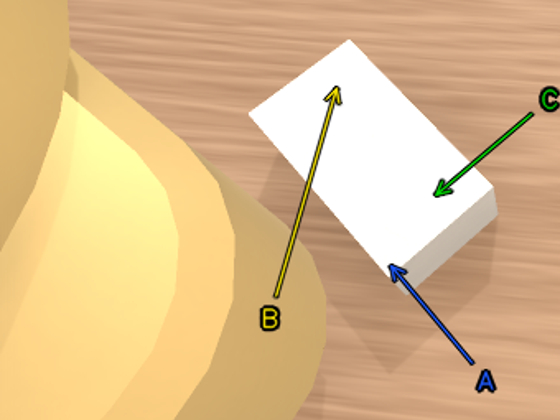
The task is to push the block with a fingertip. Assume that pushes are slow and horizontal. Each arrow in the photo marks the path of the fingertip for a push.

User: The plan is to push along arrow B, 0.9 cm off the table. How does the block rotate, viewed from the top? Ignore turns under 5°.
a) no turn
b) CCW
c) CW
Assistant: c
